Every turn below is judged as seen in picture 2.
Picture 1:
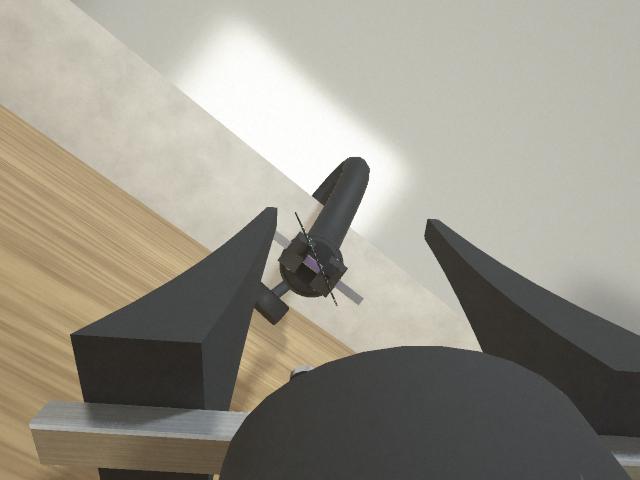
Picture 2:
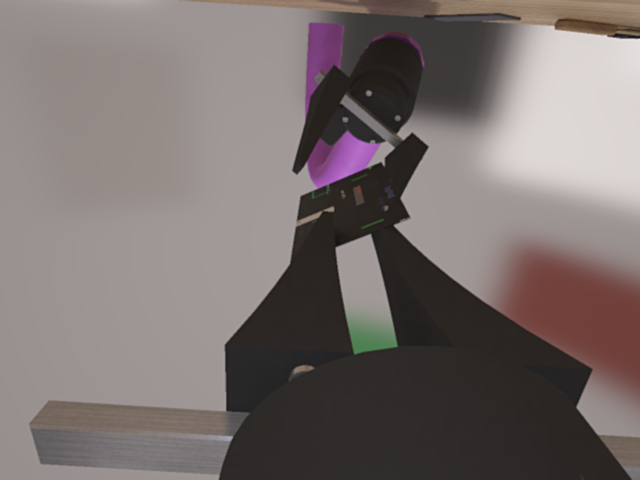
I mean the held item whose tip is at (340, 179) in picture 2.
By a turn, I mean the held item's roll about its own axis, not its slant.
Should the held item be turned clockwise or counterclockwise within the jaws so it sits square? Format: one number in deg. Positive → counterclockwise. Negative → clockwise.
-28
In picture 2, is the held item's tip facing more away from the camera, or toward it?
away
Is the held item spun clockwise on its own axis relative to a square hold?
no
